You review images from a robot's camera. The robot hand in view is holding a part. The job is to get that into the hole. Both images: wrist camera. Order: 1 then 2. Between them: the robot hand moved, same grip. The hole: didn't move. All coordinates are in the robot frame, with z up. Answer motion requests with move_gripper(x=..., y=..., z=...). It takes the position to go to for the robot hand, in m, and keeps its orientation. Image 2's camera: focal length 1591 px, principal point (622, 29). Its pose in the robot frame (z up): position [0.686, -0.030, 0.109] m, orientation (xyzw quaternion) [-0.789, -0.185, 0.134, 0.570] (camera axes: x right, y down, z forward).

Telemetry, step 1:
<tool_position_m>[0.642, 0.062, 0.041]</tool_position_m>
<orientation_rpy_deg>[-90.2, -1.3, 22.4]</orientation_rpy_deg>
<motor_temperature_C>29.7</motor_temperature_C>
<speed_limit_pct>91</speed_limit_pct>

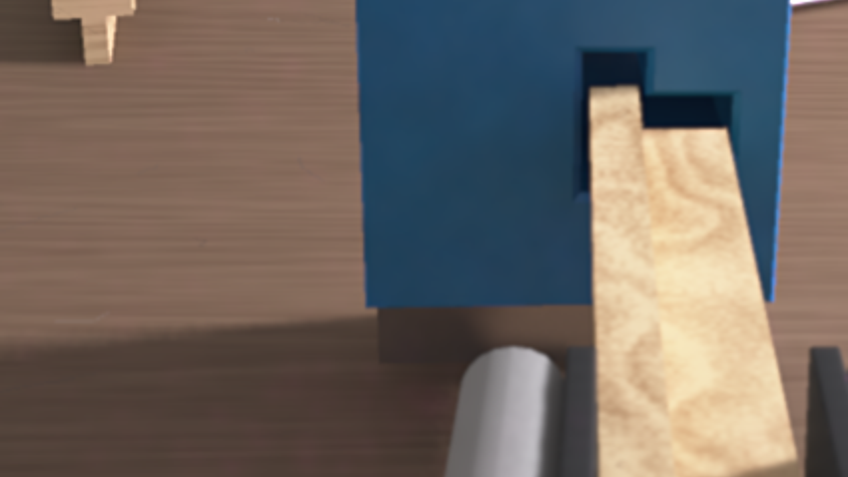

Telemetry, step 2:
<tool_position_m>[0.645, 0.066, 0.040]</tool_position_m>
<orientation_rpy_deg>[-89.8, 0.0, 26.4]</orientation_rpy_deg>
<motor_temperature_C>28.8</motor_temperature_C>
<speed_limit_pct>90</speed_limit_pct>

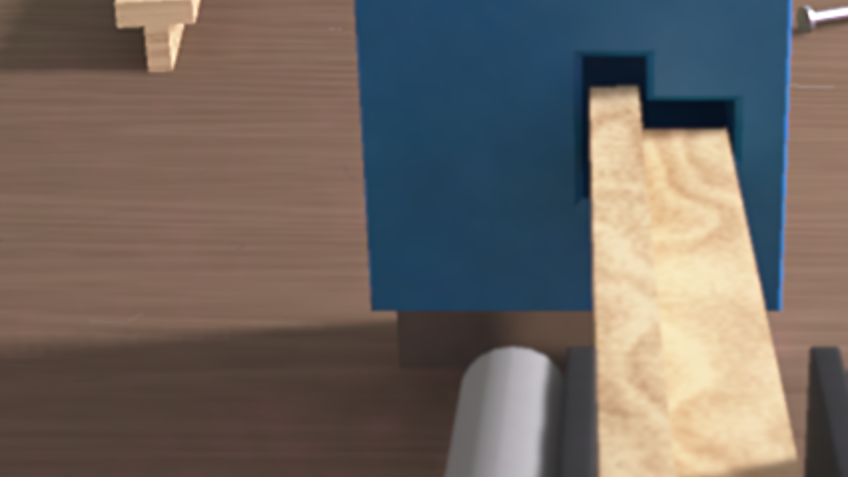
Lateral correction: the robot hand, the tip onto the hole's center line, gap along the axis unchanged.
move_gripper(x=0.645, y=0.066, z=0.042)
